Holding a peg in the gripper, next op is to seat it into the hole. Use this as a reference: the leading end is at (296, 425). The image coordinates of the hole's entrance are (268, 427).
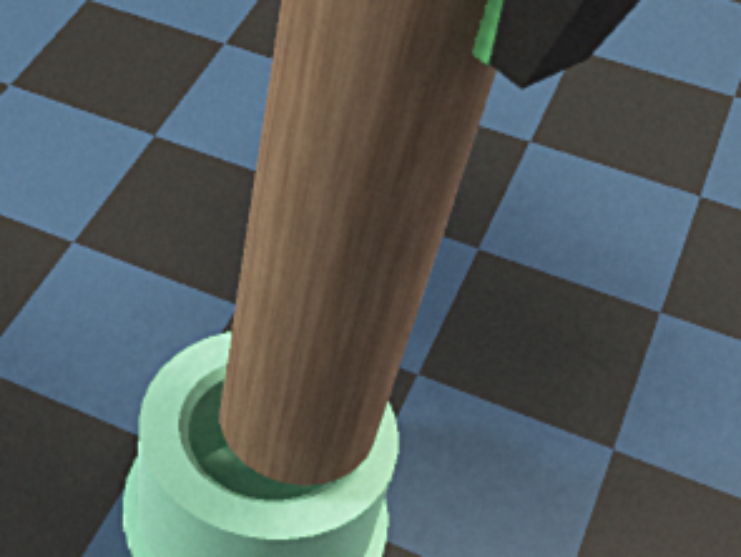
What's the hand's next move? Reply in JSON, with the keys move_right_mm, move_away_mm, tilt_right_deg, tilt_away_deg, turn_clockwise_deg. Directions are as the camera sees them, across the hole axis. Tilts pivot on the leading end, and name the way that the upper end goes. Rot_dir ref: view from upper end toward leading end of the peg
{"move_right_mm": -3.5, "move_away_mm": 0.5, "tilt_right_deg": -1, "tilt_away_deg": 0, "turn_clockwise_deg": 0}
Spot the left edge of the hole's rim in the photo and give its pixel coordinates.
(189, 413)
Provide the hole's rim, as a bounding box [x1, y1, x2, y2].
[188, 365, 348, 494]
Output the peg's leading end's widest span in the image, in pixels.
137 px
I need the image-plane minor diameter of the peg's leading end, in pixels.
108 px
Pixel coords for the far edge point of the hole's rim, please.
(279, 366)
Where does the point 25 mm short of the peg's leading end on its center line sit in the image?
(327, 295)
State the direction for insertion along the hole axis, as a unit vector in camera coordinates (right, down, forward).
[-0.01, 0.61, 0.80]
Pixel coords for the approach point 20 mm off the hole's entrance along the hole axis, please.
(284, 328)
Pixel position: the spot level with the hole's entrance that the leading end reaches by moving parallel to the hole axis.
(294, 435)
